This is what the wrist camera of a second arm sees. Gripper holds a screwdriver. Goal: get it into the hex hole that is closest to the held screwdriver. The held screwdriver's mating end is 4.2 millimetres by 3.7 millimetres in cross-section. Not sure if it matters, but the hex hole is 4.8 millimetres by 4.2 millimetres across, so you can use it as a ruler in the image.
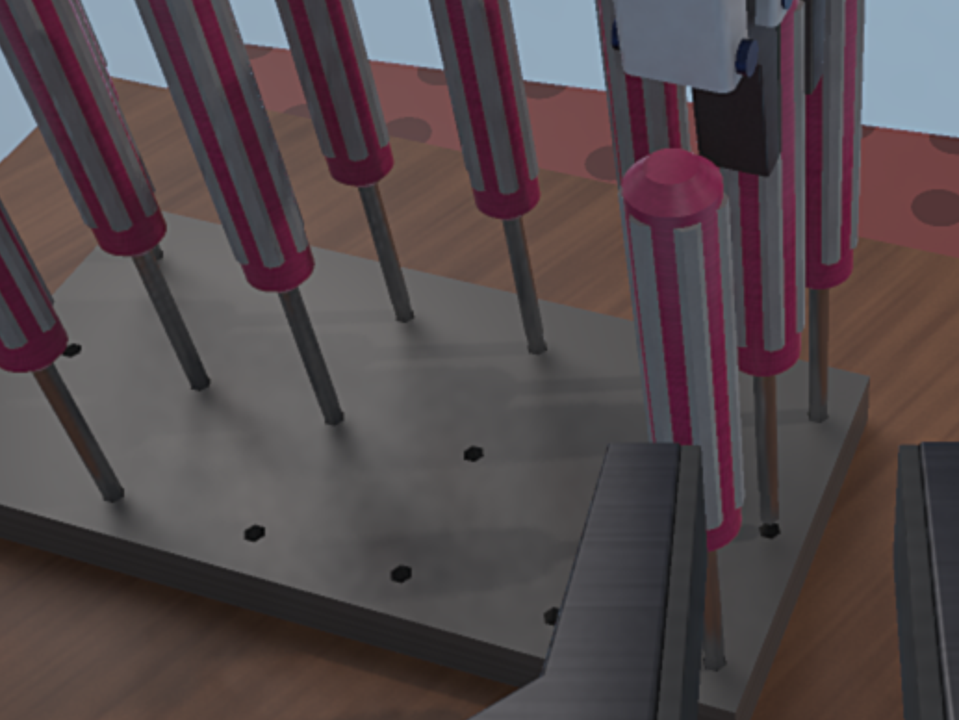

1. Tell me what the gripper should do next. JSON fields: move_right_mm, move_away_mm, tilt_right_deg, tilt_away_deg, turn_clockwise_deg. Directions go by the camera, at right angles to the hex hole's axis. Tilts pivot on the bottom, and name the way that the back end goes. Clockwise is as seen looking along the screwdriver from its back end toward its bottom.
{"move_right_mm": 0.0, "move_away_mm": 0.0, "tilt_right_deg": 0, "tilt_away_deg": 0, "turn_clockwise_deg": 0}

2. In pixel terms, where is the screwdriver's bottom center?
(769, 517)

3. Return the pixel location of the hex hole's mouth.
(769, 530)

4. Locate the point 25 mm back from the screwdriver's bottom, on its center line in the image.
(766, 438)

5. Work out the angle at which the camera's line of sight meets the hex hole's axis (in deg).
37

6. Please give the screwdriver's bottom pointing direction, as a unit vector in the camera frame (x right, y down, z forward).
[0.00, 0.64, 0.77]

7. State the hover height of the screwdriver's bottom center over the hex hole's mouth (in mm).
4.3

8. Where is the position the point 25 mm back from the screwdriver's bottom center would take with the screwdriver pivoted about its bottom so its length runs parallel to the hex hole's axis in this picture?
(766, 437)

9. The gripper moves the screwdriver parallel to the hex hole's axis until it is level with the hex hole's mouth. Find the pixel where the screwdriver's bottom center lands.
(769, 530)
